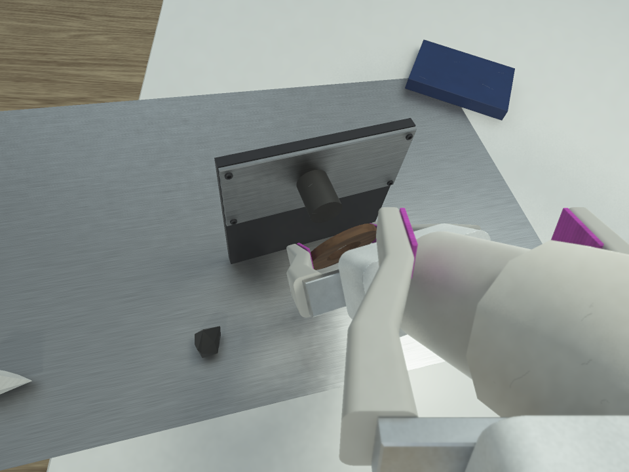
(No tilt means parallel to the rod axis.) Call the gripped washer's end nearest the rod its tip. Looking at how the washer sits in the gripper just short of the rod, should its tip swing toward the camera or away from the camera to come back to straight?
Its tip should swing 10.8° away from the camera.
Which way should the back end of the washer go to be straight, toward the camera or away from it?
Toward the camera, by 10.8°.
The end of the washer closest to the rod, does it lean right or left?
It leans left.
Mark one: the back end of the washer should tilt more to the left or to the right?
left
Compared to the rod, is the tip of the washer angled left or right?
Left.
